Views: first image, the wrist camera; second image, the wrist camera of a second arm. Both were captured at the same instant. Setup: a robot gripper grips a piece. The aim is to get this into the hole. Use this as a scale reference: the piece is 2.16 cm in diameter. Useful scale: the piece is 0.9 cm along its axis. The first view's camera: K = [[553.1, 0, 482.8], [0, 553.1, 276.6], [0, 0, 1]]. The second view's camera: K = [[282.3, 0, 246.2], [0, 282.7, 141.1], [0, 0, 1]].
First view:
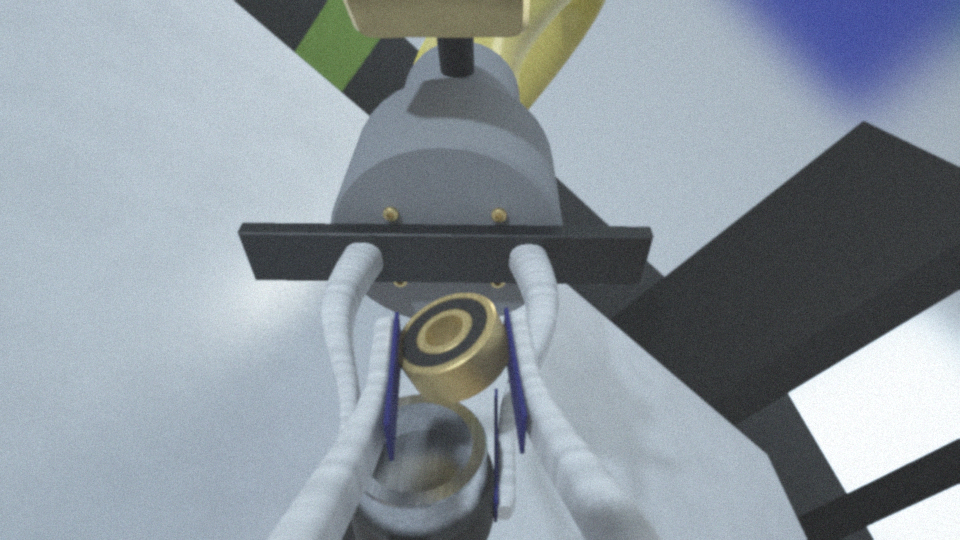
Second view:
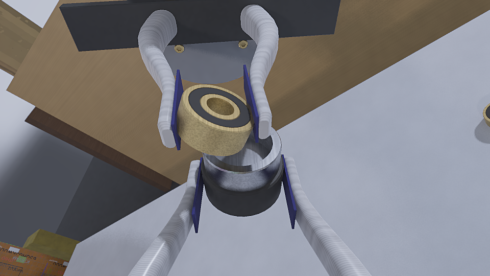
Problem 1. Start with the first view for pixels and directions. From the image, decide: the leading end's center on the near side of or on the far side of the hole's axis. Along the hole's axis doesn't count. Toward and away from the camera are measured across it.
far side
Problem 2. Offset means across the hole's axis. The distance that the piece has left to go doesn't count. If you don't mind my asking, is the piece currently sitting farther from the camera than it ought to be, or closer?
farther
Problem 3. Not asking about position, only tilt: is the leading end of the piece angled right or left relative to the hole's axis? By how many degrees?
23° right
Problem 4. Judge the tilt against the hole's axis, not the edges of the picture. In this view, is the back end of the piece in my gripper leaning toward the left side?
Yes
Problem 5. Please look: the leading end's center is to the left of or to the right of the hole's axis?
right
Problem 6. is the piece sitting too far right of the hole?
yes
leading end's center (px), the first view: (462, 359)
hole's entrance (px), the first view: (417, 444)
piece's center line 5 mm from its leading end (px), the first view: (451, 343)
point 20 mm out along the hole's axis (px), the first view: (410, 372)
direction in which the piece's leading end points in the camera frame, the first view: [0.38, 0.73, 0.56]
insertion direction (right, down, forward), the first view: [0.00, 0.83, 0.56]
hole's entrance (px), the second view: (241, 142)
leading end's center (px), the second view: (211, 129)
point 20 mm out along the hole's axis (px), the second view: (239, 95)
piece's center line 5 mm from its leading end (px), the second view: (216, 116)
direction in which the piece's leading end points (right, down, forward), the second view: [-0.37, 0.72, 0.59]
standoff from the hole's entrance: 14.6 mm
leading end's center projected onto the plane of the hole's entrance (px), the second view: (215, 162)
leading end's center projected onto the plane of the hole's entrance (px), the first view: (463, 409)
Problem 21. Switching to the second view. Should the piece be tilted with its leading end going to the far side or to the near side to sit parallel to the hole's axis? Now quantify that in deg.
2° to the far side
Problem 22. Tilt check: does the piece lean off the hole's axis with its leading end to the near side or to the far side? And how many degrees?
2° to the near side
